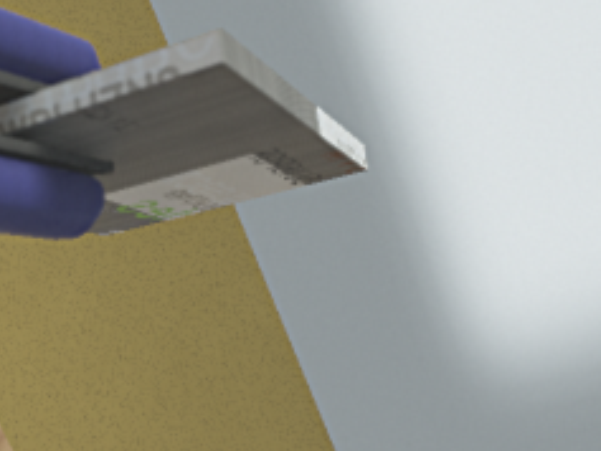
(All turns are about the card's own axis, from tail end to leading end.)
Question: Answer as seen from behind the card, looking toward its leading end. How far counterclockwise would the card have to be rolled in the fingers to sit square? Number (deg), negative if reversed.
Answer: -10
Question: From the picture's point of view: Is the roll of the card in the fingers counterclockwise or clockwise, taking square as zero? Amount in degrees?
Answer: counterclockwise, 10°
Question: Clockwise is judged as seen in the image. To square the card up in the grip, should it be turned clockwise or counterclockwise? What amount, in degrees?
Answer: clockwise, 10°
